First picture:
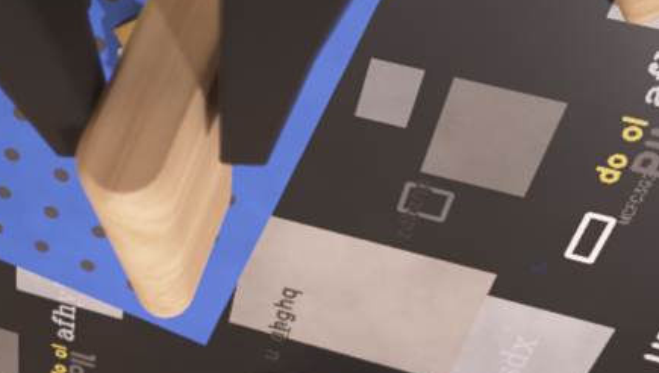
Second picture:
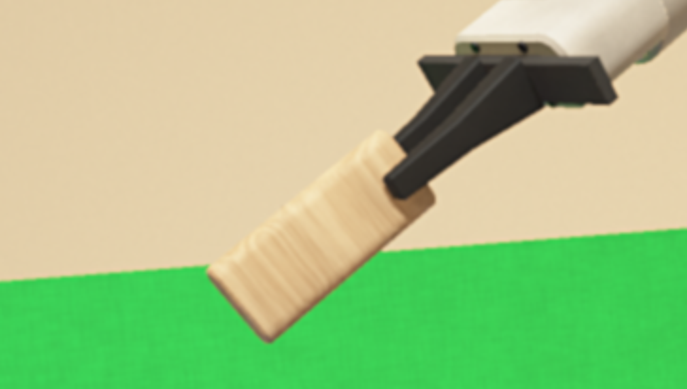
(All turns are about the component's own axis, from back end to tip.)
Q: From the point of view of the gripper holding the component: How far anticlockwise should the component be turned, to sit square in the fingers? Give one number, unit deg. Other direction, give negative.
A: 18
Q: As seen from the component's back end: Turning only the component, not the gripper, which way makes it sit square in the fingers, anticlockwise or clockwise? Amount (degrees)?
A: 18 degrees anticlockwise
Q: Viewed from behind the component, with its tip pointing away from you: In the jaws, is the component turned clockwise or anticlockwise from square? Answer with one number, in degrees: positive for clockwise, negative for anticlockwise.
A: 18
